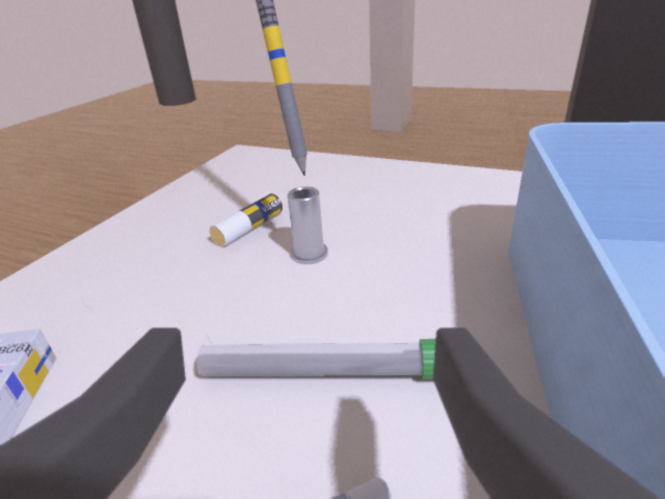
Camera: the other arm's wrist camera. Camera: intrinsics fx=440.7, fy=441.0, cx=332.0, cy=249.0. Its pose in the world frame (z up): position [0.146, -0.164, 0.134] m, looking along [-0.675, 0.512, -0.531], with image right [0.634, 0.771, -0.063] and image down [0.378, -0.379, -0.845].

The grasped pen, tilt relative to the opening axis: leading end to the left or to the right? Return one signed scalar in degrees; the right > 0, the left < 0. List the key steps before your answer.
Leading end at (304, 175)
50 mm back along its center line: (280, 69)
If it were straight, that would be at (293, 68)
The difference has a component of 13.5 px to the left
At about 2.23 px/mm, that's 13.5 / 2.23 = 6.1 mm
Its back end leans asin(6.1 / 50) = 7° that way, so its leading end points to the right
Final answer: 7

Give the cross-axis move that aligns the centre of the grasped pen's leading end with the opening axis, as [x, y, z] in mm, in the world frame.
[-5.6, 1.8, 0.0]

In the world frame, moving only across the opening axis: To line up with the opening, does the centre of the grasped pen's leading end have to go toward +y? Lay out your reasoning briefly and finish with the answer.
Move to the right ≈ -1.6 mm, along [0.56, 0.83, 0.00]
Move away from the viewer ≈ 5.7 mm, along [-0.83, 0.56, 0.00]
y: -1.6 × 0.83 + 5.7 × 0.56 = 1.9 mm
Final answer: yes

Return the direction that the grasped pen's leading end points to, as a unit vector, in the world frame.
[0.30, -0.05, -0.95]

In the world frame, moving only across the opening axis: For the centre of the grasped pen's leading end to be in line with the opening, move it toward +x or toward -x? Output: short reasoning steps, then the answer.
Move to the right ≈ -1.6 mm, along [0.56, 0.83, 0.00]
Move away from the viewer ≈ 5.7 mm, along [-0.83, 0.56, 0.00]
x: -1.6 × 0.56 + 5.7 × -0.83 = -5.6 mm
Final answer: -x

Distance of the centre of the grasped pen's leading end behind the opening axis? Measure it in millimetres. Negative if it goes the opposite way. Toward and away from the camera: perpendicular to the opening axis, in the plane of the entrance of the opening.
-5.7

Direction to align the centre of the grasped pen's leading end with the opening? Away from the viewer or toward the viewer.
away

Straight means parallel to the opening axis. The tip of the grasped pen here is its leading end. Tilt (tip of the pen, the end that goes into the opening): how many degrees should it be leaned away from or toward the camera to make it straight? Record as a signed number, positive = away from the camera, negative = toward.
16°

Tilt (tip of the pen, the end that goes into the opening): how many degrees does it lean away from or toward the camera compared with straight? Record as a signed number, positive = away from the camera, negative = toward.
-16°

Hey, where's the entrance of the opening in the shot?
(303, 192)

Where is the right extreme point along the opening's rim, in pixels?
(315, 191)

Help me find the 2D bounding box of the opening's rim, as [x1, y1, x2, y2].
[291, 187, 315, 198]

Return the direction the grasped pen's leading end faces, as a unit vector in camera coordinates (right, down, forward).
[0.21, 0.94, 0.28]

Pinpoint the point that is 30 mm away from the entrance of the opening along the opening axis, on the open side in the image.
(297, 136)

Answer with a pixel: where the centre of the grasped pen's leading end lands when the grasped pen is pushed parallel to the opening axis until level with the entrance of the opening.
(306, 197)
